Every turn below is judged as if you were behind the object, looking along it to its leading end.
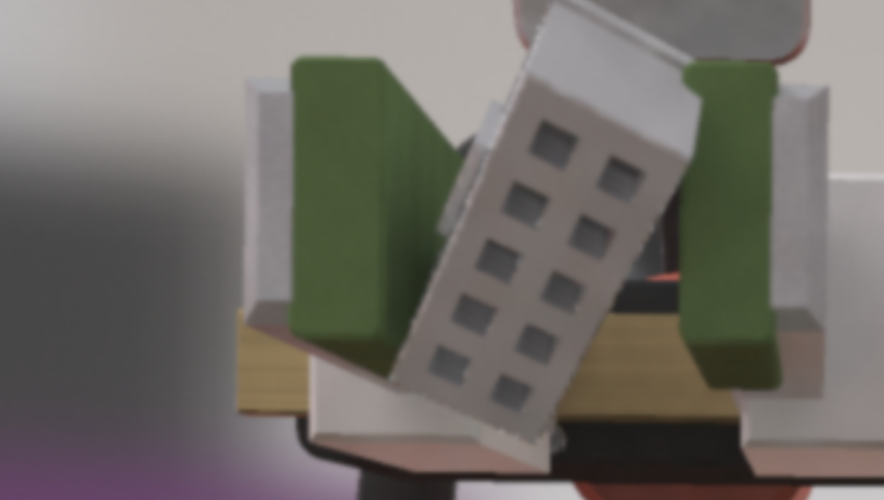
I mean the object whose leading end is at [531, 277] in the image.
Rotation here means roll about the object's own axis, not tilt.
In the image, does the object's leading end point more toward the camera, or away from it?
toward
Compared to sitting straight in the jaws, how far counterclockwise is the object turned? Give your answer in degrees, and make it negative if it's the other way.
29
